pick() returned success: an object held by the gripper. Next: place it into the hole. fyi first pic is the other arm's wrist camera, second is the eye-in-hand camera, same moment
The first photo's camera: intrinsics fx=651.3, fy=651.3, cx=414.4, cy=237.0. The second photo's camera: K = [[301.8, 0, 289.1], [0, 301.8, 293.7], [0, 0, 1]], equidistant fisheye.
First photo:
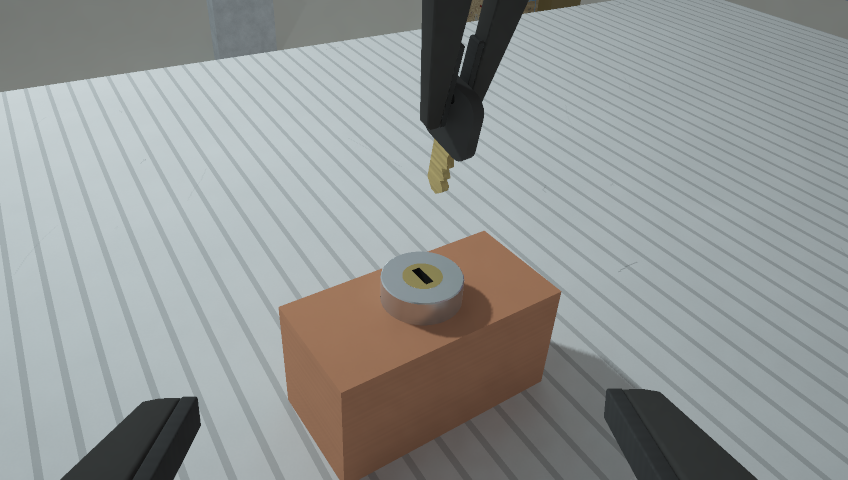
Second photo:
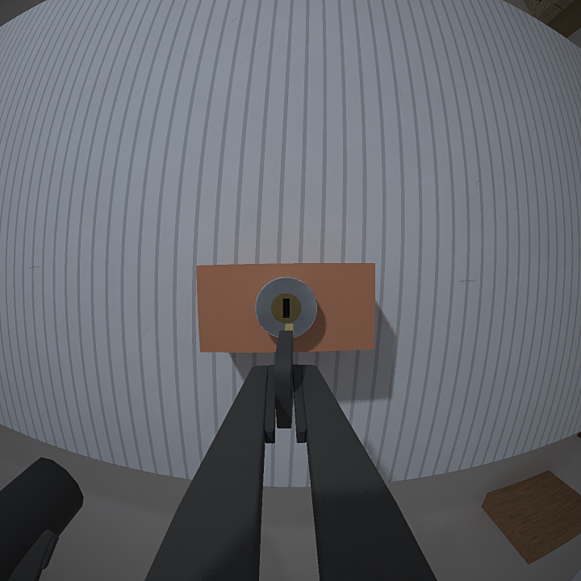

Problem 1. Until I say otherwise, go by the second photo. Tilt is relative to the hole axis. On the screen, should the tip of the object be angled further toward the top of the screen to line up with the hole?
No
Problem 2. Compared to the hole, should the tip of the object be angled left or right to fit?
Left.
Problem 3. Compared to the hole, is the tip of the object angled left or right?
Right.
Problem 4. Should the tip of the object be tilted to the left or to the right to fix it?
The tip should be tilted to the left.
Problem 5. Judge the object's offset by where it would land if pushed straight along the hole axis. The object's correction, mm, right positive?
-0.9 mm
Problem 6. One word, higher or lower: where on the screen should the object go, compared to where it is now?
higher
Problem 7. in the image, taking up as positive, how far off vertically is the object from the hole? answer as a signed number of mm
-3.6 mm
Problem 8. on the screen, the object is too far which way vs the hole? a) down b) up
a
